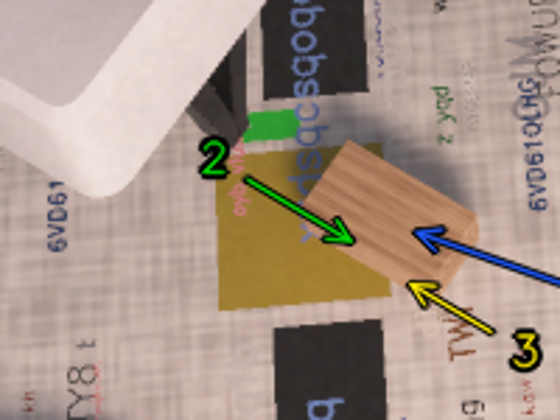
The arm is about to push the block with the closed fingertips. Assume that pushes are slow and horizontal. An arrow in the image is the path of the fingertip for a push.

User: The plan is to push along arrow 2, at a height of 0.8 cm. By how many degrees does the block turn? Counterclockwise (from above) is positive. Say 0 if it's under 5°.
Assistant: 11

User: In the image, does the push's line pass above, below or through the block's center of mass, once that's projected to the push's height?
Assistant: Below it

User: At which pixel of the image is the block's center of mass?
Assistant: [391, 222]

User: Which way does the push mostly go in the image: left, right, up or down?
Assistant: right

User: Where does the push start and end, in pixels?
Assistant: From [247, 179] to [350, 240]
